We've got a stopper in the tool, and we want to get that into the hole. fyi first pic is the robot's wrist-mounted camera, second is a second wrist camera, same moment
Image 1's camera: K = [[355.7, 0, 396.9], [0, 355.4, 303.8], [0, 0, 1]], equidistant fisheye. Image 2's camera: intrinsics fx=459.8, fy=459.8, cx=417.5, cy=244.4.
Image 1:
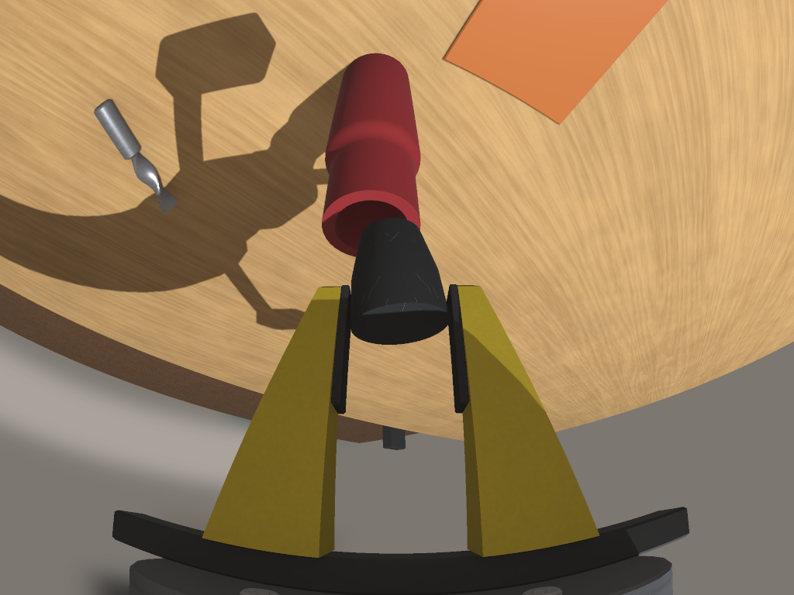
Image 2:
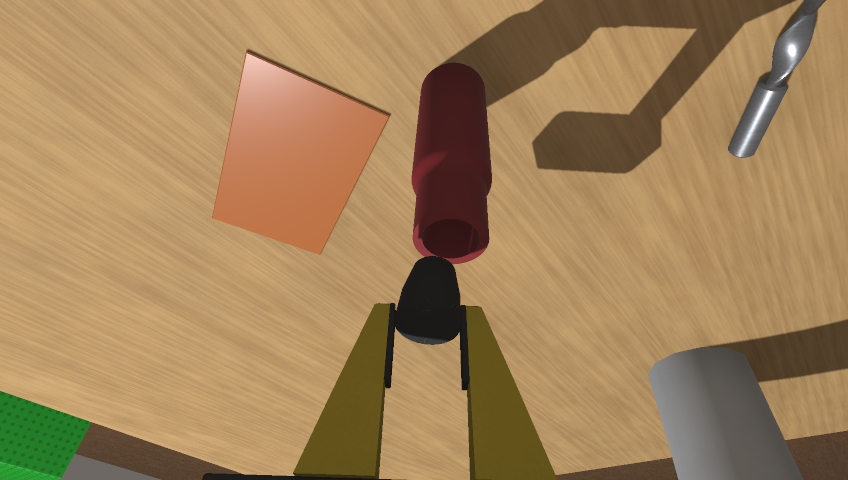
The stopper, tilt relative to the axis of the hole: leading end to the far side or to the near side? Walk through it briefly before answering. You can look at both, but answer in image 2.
If it were straight, the stopper would be seen about 51° from end-on
It's seen about 47° from end-on
Its tail end leans 51 - 47 = 4° to the near side, so its leading end points to the far side
=> Far side
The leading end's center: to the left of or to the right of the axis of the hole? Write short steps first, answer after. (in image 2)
Leading end at (434, 271), hole at (450, 239)
Gap along the axis ≈ 9.3 mm
Pushed straight in, it lands at (435, 250)
Its miss has a component of 15.2 px left
Scale that way ≈ 2.92 px/mm
Offset = 15.2 / 2.92 = 5.2 mm
=> Left
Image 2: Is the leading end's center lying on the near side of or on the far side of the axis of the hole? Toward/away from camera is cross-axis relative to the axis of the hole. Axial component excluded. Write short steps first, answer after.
Image 2: leading end at (434, 271), hole at (450, 239)
Image 1: leading end at (390, 238), hole at (371, 227)
Let g be the gap along the axis, d the offset away from image 2's camera, and s the offset to the right in image 2
s ≈ -5.2 mm
In image 2 it looks 10.6 mm out along the axis: 0.73 g + 0.69 d + 0.02 s = 10.6
In image 1 it looks 2.3 mm out along the axis: 0.72 g - 0.69 d + 0.07 s = 2.3
Solving: g = 9.2 mm, d = 5.8 mm
=> Far side
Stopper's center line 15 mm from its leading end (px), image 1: (397, 294)
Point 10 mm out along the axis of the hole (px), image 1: (370, 257)
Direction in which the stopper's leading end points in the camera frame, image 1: [-0.10, -0.88, 0.46]
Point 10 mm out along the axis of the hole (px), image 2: (450, 262)
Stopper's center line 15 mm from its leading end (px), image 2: (429, 305)
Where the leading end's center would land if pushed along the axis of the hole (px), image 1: (389, 210)
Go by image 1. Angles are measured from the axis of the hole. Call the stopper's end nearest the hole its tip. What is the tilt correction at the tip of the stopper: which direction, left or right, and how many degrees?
Right, 4°
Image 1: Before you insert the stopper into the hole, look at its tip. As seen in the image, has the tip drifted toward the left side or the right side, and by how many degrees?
The left side, 4 degrees
